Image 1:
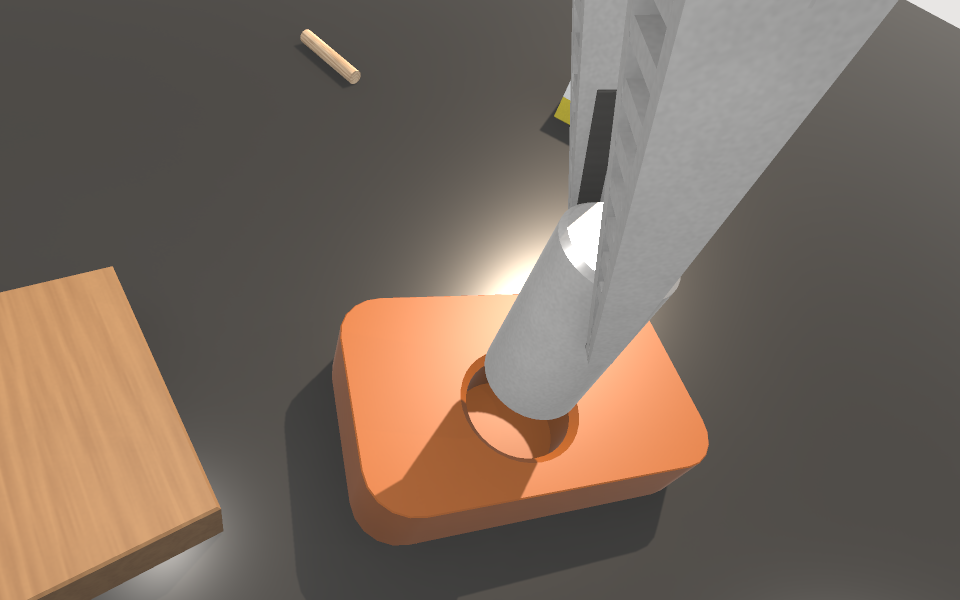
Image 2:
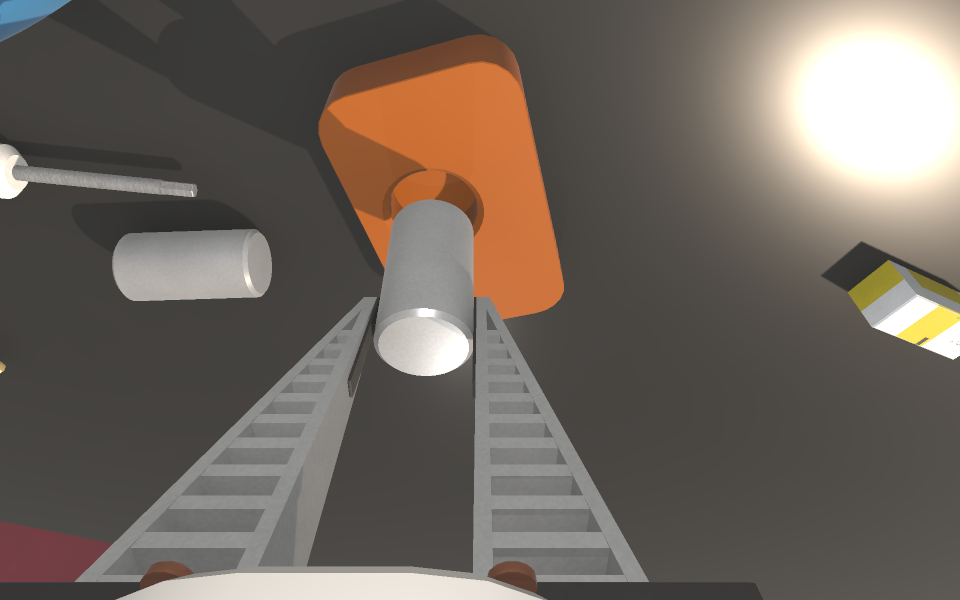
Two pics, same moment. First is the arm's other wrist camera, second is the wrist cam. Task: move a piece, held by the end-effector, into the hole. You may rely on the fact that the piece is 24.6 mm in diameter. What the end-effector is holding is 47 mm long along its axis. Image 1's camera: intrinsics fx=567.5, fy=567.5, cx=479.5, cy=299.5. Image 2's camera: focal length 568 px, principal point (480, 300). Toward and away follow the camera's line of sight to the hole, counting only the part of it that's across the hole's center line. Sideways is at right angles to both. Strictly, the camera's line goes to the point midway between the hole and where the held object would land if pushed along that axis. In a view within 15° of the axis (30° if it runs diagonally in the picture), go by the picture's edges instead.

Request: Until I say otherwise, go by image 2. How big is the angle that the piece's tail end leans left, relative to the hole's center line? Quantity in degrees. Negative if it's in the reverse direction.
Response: 0
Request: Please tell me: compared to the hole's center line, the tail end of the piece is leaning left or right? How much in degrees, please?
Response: 0 deg
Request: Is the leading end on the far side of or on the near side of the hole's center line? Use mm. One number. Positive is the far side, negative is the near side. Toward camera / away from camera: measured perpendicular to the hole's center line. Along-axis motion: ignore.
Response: -1.9
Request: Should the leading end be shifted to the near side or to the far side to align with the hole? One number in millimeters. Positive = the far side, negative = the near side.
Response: 1.9
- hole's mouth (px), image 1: (521, 402)
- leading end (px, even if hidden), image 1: (531, 376)
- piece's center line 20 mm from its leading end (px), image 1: (564, 328)
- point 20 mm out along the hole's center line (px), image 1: (551, 361)
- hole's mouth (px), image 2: (433, 212)
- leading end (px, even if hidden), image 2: (432, 231)
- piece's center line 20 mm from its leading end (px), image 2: (429, 275)
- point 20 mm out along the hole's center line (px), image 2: (430, 252)
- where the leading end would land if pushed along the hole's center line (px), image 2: (434, 207)
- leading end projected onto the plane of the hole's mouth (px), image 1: (514, 400)
